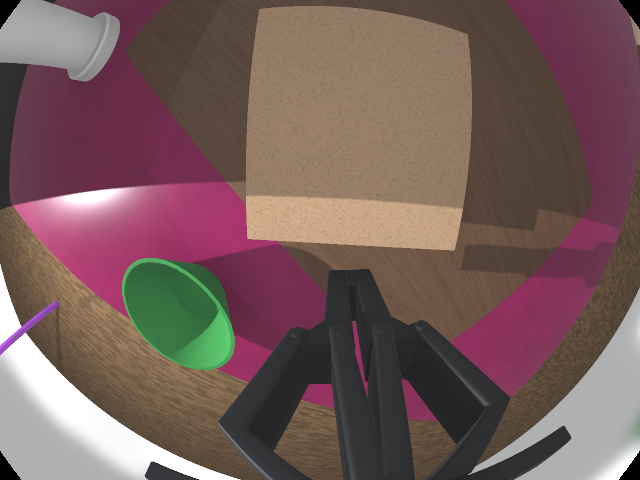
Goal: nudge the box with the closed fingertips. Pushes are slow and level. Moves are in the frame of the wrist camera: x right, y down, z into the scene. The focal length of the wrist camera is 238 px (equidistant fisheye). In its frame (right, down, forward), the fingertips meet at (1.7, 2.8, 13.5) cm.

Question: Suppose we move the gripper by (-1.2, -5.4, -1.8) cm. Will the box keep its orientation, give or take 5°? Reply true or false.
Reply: false

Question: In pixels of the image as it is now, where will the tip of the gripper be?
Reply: (329, 188)

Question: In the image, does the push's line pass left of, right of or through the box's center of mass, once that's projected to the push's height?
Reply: Left of it

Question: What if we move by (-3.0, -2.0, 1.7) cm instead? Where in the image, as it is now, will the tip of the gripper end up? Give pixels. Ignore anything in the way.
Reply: (300, 252)

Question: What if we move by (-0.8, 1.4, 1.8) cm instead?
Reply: (334, 303)

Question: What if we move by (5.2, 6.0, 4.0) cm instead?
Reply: (403, 346)

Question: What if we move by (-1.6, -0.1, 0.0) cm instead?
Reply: (321, 286)

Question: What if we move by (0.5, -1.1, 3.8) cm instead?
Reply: (349, 262)

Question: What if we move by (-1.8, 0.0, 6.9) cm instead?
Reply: (319, 272)

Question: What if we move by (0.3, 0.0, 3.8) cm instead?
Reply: (346, 277)
